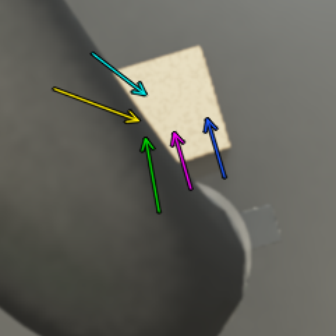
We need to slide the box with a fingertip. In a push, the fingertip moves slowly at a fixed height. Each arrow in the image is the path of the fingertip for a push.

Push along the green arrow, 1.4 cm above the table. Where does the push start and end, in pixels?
From (159, 211) to (145, 138)

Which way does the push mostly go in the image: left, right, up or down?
up

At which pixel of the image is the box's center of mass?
(167, 111)

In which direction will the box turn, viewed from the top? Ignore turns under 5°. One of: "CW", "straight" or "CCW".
CW
